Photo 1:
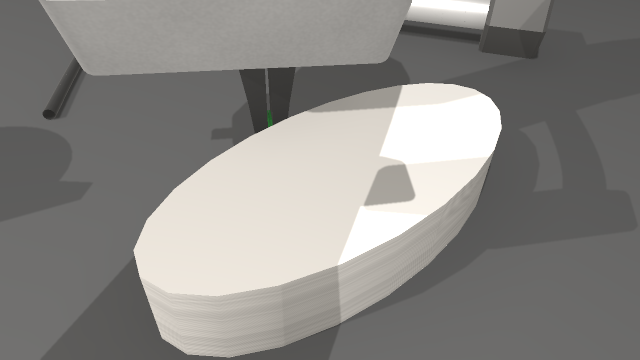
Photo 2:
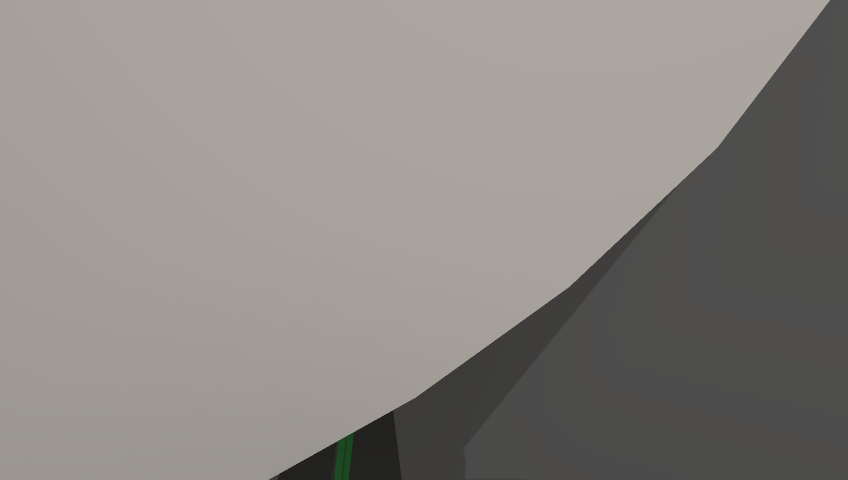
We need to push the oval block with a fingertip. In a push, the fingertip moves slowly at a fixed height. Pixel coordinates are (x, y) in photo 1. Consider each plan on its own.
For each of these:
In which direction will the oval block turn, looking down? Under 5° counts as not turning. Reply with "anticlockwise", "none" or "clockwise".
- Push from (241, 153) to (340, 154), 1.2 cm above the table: clockwise
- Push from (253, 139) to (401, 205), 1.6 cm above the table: none
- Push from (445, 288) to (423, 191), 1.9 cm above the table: anticlockwise
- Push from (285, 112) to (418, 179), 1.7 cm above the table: clockwise
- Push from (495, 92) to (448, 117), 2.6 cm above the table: none
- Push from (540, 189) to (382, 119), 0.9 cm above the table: anticlockwise
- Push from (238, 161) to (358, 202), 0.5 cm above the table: none
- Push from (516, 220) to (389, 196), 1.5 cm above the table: none
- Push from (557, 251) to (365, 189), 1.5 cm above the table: none
